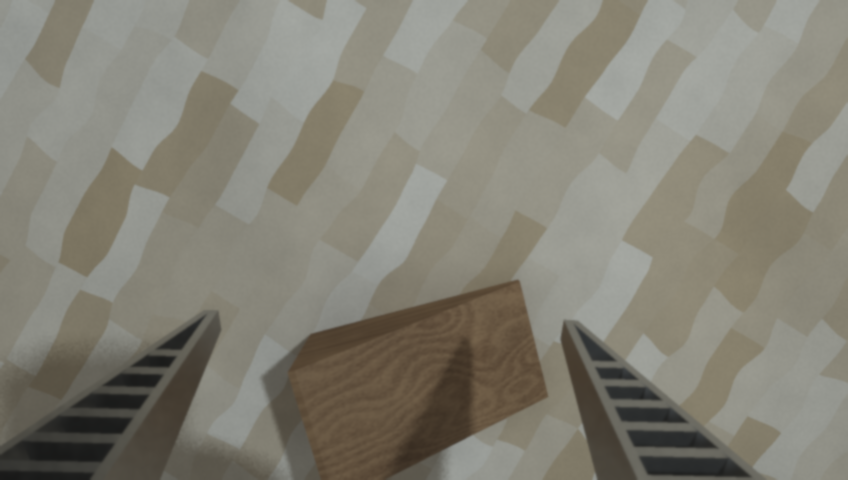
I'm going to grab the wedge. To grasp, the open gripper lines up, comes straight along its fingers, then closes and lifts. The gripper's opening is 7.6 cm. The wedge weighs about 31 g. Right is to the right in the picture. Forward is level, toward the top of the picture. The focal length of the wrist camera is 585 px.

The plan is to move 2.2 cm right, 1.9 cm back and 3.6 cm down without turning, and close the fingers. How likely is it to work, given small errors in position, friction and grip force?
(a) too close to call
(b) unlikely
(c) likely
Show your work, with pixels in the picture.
Open fingertips: (340, 349) and (604, 356)
Their height above the table: 2.1 cm
Way in: a finger hits the wedge at (324, 384).
Answer: b

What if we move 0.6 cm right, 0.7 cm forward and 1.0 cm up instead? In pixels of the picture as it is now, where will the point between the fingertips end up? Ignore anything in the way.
(418, 307)
